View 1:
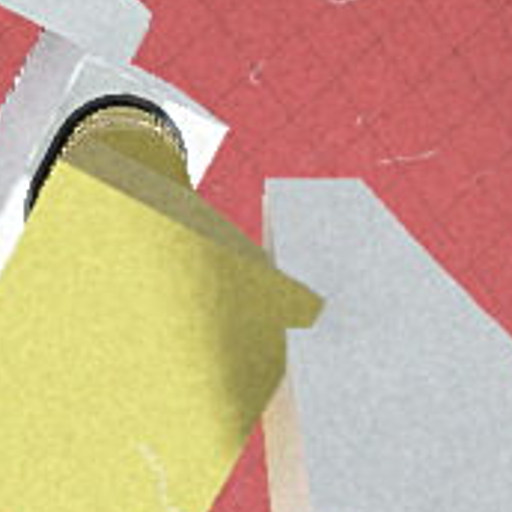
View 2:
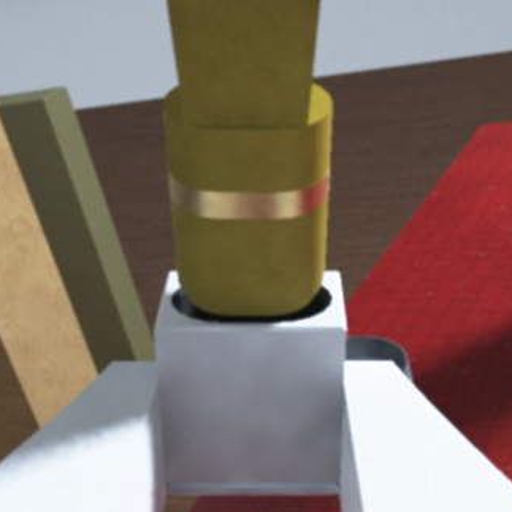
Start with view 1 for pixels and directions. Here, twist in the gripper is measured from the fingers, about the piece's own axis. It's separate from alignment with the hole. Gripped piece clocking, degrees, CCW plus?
-29°
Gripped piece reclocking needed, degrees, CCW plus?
+29°
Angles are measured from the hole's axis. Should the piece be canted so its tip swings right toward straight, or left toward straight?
Left
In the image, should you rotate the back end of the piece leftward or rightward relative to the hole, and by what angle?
Rightward, 11°
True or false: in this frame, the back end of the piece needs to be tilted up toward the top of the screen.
False
